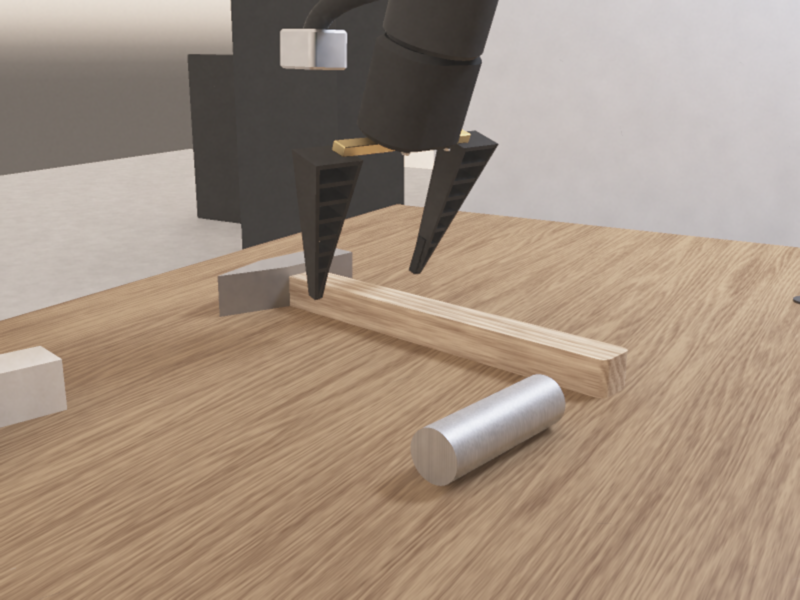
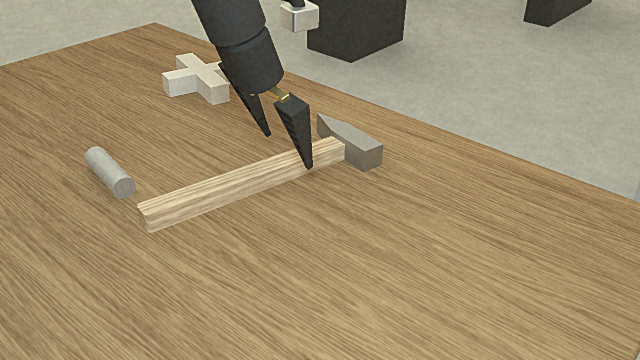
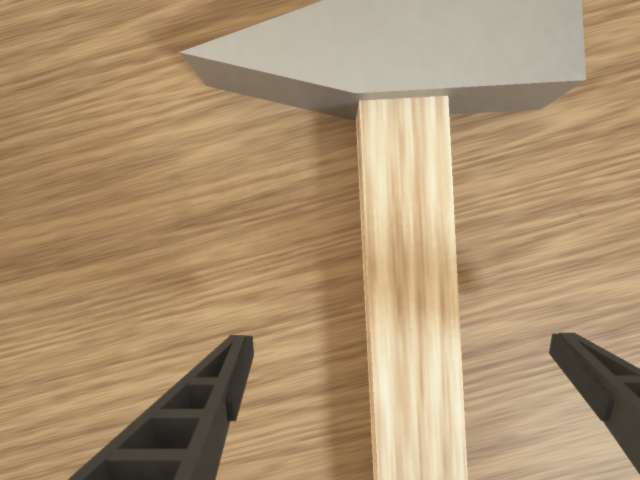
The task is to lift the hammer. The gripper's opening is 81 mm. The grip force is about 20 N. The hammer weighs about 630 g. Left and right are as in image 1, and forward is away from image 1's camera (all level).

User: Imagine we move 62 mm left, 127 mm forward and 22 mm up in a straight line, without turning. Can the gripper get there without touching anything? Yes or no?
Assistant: Yes
